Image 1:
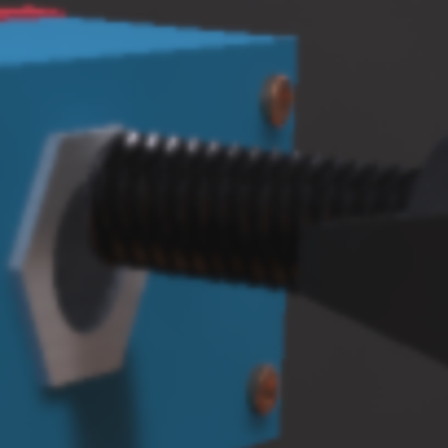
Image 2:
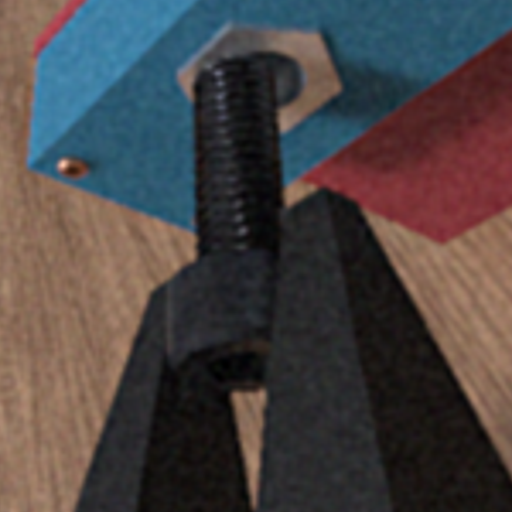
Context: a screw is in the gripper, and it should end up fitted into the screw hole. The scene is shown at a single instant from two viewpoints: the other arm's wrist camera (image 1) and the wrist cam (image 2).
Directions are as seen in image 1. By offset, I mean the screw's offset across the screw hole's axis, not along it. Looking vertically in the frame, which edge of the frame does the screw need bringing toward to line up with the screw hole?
The bottom edge
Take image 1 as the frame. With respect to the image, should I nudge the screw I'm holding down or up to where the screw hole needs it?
down
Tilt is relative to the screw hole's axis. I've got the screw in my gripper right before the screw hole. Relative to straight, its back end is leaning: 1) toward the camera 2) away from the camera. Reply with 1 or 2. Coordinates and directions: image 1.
1
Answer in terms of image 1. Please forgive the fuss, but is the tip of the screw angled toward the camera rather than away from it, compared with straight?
No
